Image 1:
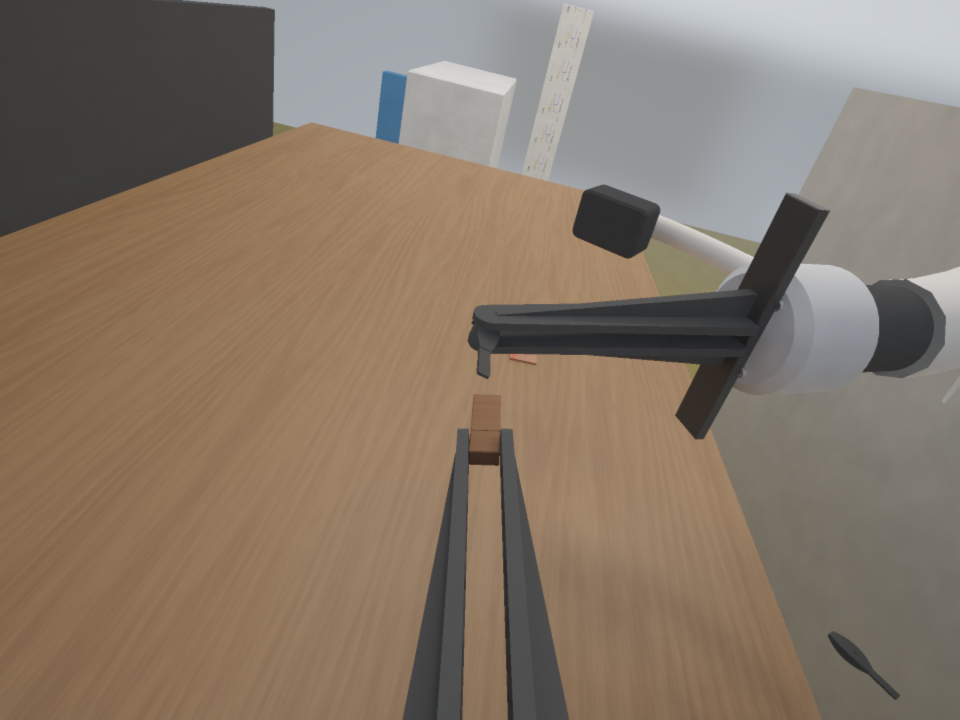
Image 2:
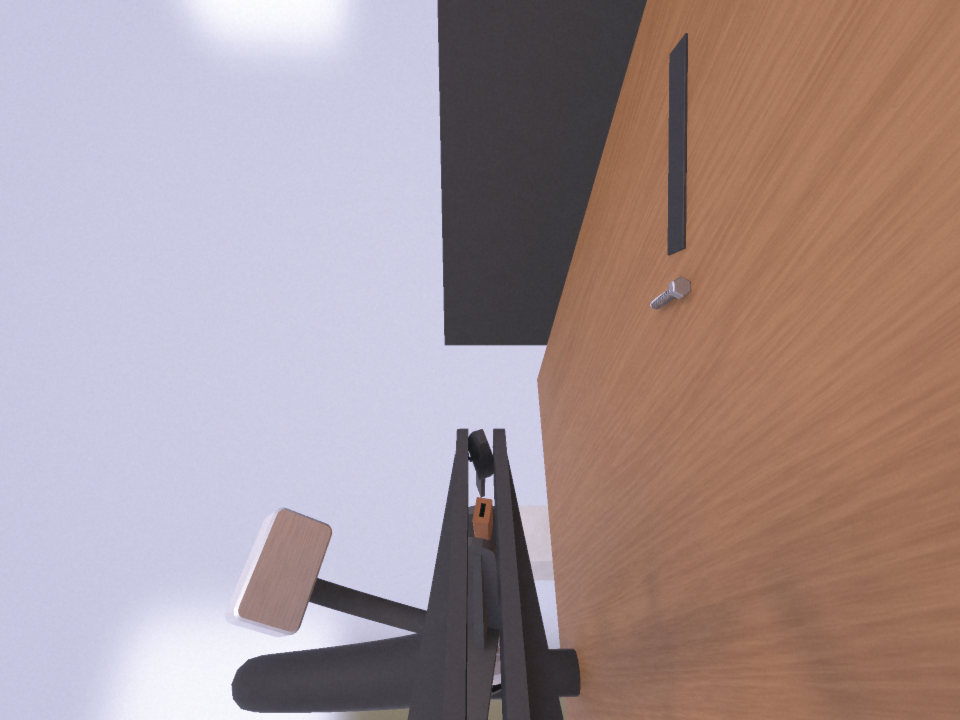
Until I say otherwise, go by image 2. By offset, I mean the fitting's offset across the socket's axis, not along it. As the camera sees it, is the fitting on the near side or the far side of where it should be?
the far side
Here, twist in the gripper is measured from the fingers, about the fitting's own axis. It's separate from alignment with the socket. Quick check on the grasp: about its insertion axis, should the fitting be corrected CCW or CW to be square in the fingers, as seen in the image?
CW
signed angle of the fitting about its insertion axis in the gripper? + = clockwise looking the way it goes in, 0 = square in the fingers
-18°
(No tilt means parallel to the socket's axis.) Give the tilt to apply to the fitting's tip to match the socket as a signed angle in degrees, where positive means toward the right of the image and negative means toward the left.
+2°
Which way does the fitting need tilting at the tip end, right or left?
Right
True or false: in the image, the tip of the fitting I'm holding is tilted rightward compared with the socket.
False
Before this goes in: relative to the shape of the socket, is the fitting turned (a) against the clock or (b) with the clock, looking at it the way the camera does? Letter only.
a
